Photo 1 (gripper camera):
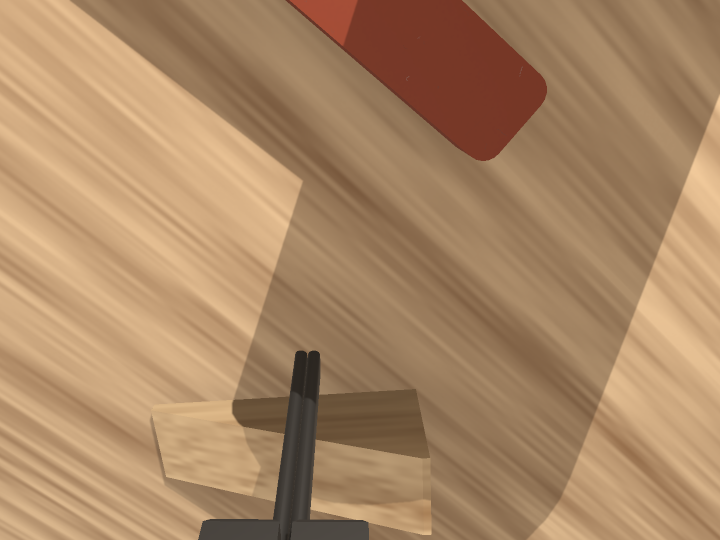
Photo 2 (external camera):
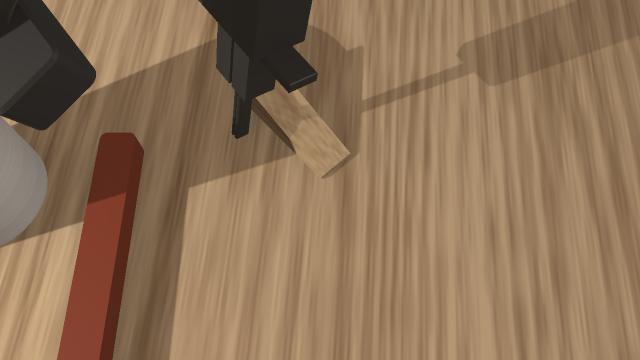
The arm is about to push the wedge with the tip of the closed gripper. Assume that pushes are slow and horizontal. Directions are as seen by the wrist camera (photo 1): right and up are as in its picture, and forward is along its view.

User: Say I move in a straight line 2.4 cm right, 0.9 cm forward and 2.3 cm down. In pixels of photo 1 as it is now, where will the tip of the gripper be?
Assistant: [398, 441]

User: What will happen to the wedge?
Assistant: It slides, and turns clockwise by about 15° (seen from above).

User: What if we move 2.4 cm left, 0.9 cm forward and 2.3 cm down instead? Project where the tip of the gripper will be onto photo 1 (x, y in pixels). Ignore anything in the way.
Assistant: [223, 438]
